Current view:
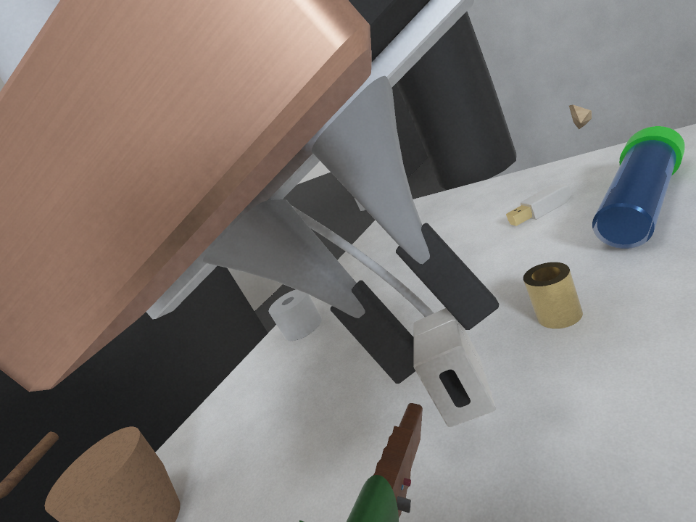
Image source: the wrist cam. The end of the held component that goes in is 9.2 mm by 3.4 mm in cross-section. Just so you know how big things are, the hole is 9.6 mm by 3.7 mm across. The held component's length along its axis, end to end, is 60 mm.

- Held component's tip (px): (414, 421)
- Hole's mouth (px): (454, 388)
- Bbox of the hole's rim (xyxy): [437, 367, 472, 408]
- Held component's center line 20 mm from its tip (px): (393, 478)
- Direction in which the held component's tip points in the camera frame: [0.35, -0.13, 0.93]
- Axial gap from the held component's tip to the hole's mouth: 1.8 mm
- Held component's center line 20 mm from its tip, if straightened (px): (414, 493)
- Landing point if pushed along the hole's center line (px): (414, 416)

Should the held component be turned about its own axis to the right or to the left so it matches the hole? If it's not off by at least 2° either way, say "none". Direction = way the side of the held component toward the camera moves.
Left

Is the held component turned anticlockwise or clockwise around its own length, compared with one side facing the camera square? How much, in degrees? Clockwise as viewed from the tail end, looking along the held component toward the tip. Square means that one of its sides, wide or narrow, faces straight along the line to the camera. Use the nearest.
14° anticlockwise

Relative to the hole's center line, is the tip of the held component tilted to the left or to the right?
Right

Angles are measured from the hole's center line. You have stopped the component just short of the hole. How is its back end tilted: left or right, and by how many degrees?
Left, 10°

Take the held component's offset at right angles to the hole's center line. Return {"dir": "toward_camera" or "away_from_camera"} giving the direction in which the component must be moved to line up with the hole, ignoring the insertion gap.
{"dir": "toward_camera"}

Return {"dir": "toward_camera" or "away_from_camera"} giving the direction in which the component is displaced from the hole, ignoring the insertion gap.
{"dir": "away_from_camera"}

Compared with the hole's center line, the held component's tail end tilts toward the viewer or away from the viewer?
Toward

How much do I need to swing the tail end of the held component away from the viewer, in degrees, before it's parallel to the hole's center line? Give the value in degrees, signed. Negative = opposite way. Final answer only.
8
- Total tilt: 13°
